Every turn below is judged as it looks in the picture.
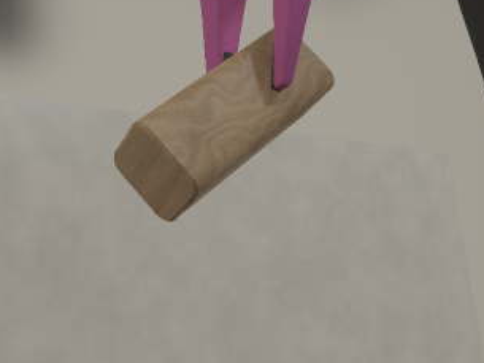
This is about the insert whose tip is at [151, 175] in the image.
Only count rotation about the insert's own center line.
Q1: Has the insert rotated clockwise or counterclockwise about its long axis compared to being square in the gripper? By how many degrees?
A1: Counterclockwise, 10.8 deg
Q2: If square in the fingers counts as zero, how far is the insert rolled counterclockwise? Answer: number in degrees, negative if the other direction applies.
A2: 10.8
